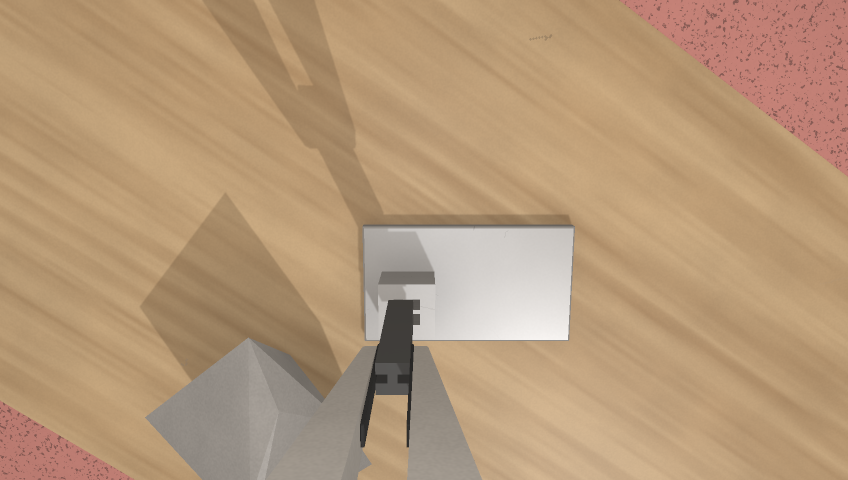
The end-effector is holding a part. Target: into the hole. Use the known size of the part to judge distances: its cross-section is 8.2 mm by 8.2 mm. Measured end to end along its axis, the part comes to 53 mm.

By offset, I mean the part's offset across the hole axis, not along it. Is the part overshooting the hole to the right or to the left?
left
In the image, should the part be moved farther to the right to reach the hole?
Yes
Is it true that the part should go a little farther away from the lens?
Yes
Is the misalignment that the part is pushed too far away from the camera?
No
